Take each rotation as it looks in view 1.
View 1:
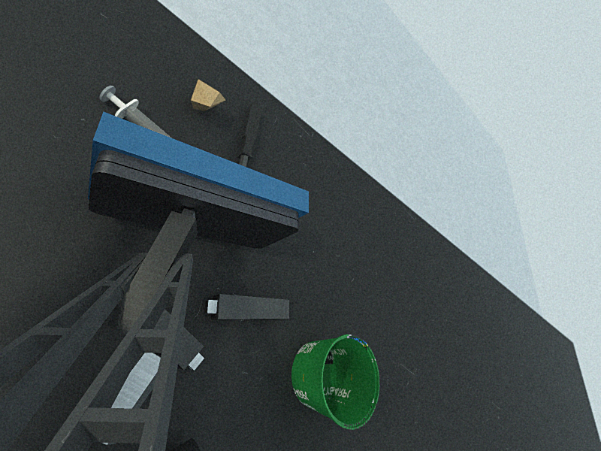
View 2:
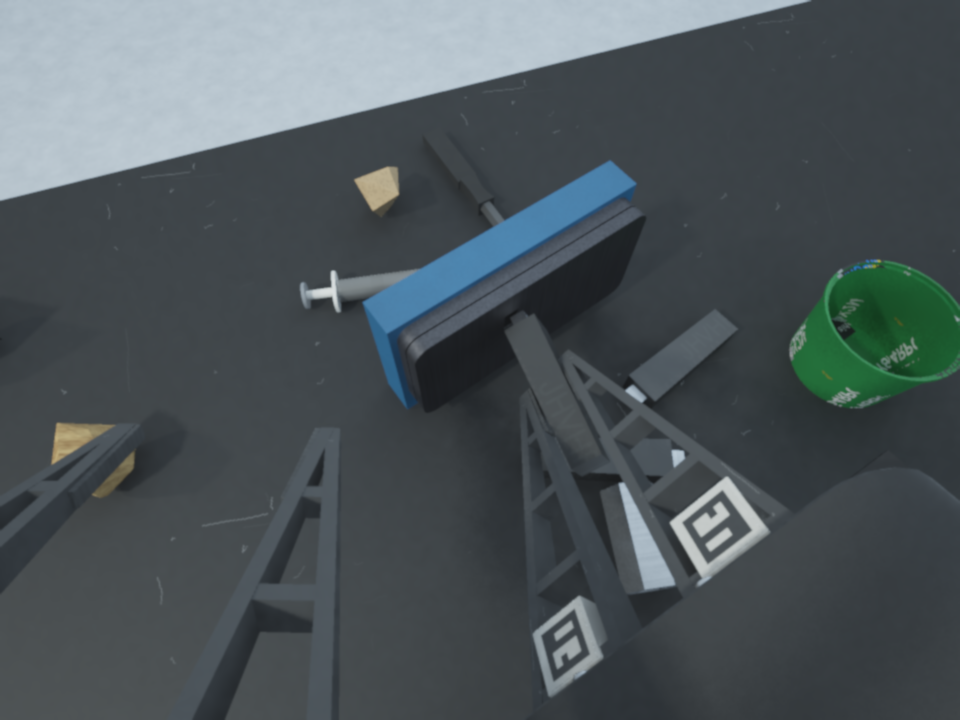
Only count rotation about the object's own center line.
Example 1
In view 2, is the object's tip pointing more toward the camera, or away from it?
Away
